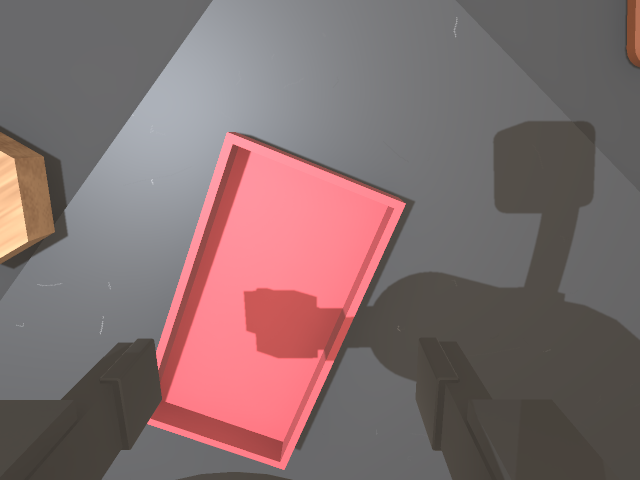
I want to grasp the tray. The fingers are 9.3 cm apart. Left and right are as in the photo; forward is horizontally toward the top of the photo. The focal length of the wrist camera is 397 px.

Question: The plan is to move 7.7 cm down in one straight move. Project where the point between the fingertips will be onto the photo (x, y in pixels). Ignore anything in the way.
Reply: (300, 289)

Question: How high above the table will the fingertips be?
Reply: -0.2 cm

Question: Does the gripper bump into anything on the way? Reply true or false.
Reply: true

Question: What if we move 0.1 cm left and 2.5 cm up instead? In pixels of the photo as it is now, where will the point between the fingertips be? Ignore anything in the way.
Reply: (274, 417)

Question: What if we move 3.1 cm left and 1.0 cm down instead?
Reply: (208, 354)
